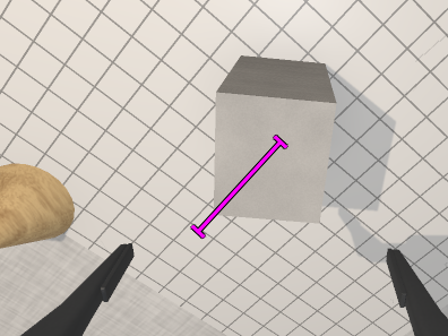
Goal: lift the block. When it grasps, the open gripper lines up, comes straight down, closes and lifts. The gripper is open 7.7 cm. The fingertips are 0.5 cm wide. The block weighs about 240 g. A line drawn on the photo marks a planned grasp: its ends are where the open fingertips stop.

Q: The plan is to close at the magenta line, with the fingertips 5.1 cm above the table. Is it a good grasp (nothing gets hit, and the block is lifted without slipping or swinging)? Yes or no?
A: No
